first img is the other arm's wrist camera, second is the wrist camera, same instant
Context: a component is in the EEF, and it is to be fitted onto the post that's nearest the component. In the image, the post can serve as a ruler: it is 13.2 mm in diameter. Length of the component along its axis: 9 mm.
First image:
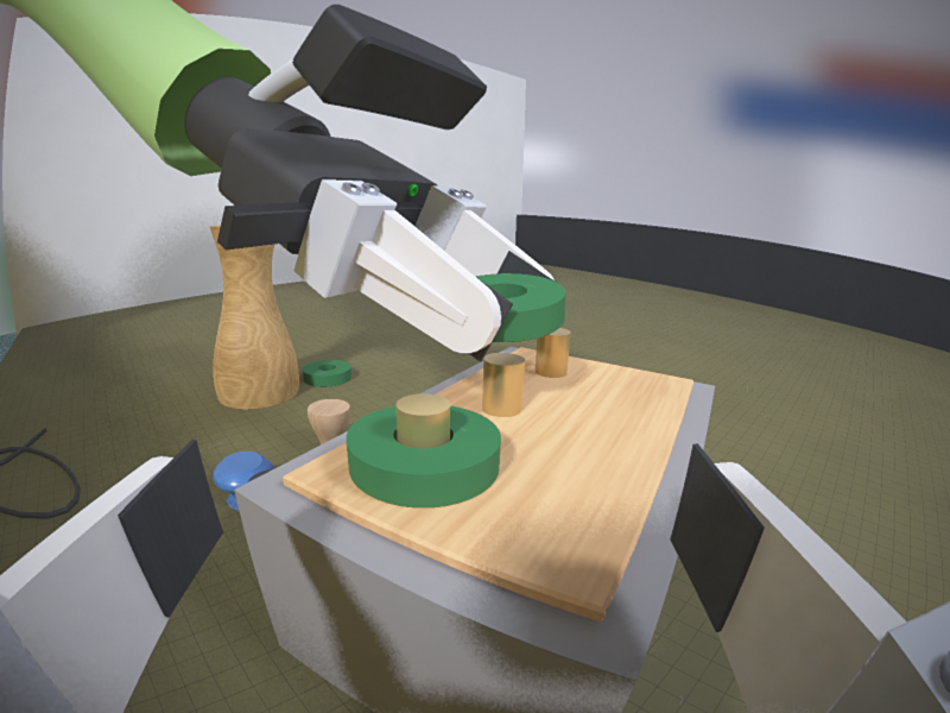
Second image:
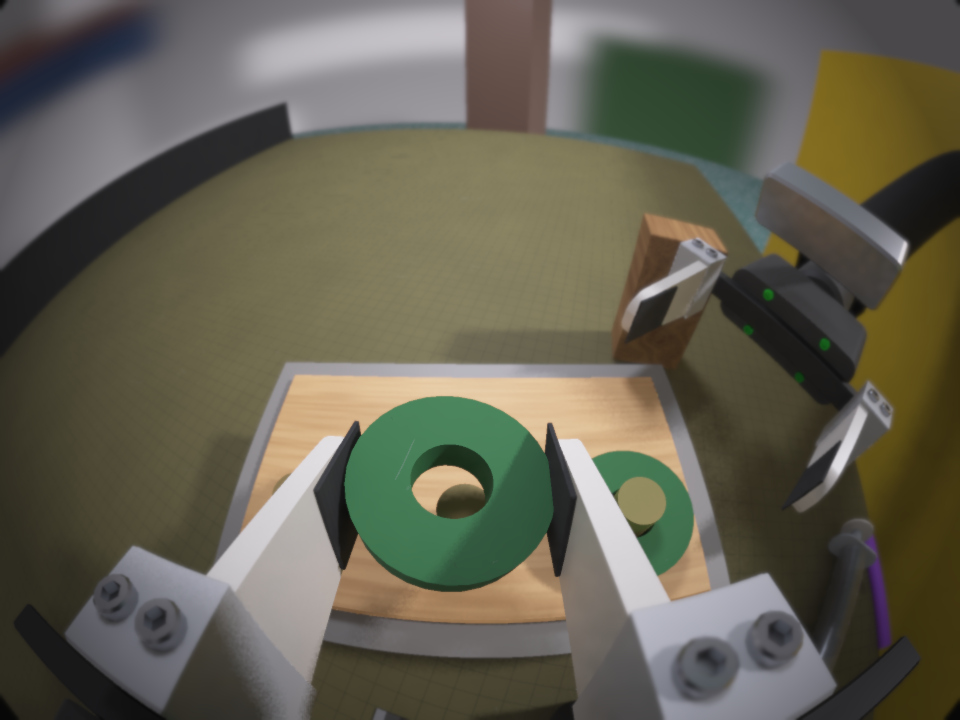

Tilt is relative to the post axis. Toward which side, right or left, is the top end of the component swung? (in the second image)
right
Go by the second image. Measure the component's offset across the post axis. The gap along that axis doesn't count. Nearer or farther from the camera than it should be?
nearer
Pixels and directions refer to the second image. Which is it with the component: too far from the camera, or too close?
Too close to the camera, 1.8 mm.
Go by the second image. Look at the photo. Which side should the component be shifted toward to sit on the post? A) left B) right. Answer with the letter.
B
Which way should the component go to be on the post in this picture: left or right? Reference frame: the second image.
right
